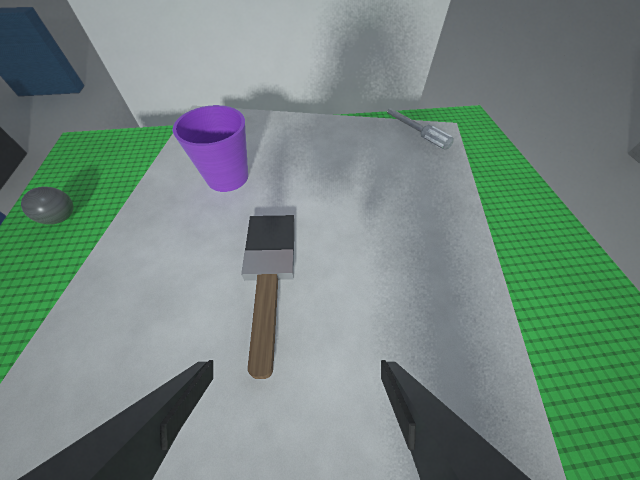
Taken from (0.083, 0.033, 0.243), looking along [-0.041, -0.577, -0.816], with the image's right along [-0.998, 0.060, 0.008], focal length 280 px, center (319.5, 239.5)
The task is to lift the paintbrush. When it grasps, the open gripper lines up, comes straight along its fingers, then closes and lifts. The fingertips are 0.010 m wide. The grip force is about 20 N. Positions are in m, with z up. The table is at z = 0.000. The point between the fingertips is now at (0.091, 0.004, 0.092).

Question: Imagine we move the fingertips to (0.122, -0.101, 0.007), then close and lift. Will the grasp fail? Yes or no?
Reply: No
